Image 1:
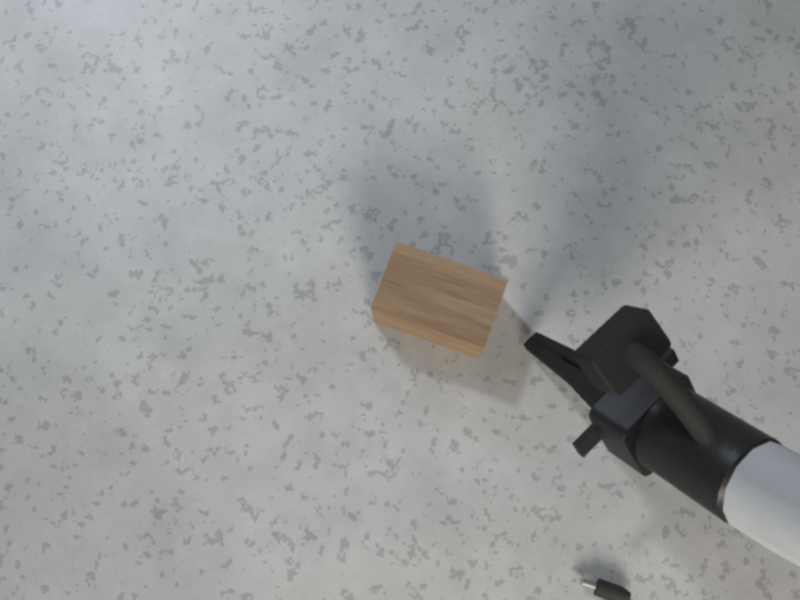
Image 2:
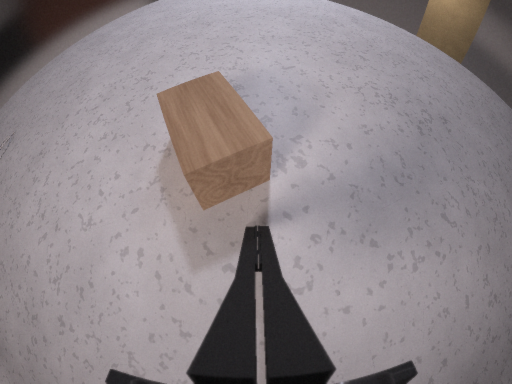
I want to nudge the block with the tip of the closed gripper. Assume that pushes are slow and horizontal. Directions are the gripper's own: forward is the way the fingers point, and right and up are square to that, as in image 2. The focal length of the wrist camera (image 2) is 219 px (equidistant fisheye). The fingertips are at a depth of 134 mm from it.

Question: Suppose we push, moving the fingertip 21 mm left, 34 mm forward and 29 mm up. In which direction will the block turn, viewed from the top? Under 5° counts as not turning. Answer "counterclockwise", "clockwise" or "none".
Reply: none
